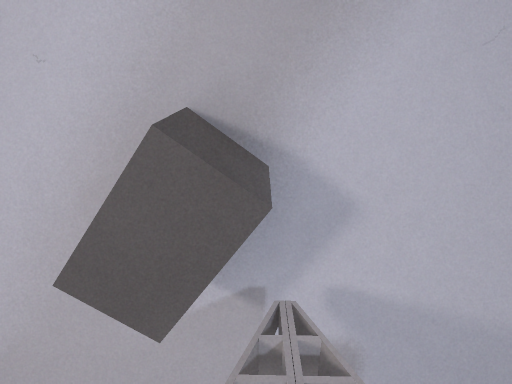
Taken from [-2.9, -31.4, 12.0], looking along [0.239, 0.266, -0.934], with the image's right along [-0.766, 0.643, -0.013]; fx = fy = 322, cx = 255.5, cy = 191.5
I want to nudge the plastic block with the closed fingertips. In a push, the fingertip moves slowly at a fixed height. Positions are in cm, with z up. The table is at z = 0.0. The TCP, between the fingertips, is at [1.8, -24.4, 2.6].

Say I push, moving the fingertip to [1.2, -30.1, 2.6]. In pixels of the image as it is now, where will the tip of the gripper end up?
[186, 191]

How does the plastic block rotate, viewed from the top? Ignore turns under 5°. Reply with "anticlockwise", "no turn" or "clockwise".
anticlockwise
